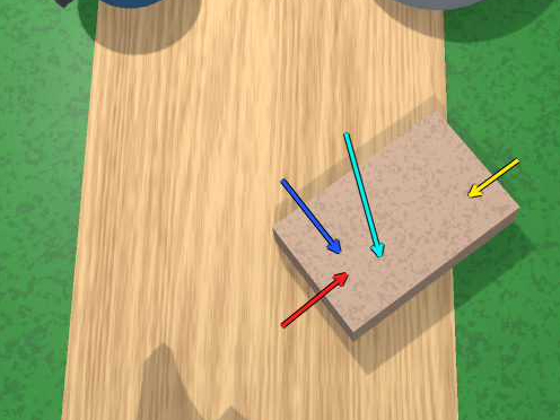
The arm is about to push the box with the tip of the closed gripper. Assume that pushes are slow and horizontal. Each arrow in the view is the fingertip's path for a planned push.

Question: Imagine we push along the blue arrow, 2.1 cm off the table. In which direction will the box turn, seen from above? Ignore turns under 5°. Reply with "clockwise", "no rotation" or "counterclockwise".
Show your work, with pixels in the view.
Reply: The push goes from (283, 181) to (338, 250).
In the view, it goes mostly down.
The center of mass is at (395, 224).
The push's line passes left of the center of mass.
Pushing down, left of the center of mass, turns it counterclockwise.
Answer: counterclockwise
